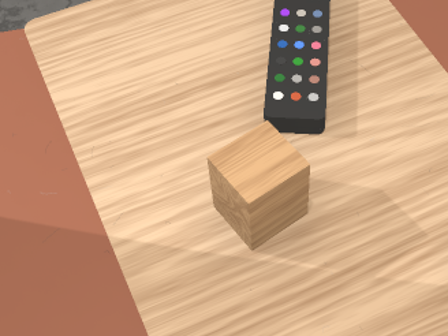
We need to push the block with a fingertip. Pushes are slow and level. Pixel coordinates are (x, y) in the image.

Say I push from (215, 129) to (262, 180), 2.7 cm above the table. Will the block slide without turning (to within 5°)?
No
